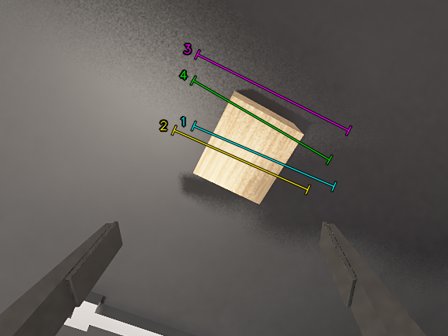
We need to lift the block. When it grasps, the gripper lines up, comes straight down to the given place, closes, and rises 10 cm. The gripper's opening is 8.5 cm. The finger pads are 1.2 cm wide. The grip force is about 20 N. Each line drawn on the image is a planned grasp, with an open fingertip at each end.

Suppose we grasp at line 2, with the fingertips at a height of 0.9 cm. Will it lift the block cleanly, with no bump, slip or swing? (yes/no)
yes
